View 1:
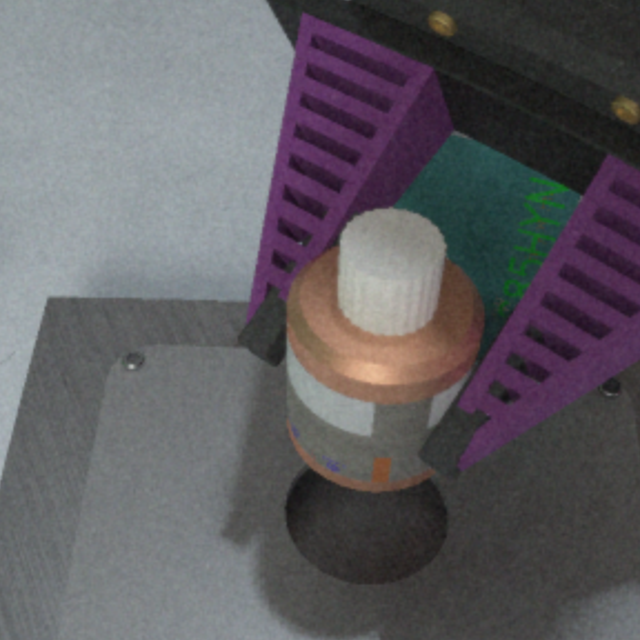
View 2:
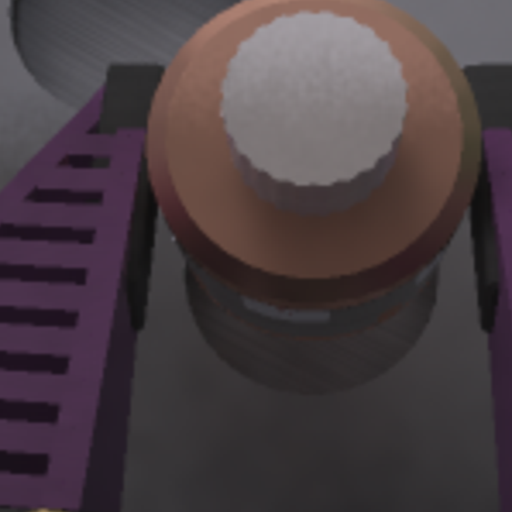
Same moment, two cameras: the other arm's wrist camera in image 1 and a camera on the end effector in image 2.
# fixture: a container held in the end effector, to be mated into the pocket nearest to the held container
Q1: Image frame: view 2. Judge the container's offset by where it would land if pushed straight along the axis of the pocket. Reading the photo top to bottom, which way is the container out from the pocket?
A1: Toward the top

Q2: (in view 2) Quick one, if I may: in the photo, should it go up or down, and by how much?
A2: Down, 1.8 mm
